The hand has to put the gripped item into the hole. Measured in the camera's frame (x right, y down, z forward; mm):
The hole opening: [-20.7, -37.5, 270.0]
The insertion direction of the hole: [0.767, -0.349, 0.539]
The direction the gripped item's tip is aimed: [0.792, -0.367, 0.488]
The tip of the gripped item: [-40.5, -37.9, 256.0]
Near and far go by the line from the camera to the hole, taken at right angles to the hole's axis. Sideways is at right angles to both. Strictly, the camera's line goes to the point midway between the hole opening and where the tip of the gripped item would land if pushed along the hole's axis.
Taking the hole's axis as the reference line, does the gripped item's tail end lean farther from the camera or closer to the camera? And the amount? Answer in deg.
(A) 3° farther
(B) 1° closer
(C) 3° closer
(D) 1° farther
A

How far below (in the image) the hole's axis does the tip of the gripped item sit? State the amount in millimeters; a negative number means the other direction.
-9

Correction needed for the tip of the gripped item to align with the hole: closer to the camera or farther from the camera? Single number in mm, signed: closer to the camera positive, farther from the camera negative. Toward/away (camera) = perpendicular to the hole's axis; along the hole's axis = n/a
0

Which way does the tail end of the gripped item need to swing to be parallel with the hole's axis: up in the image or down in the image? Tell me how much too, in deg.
1° up
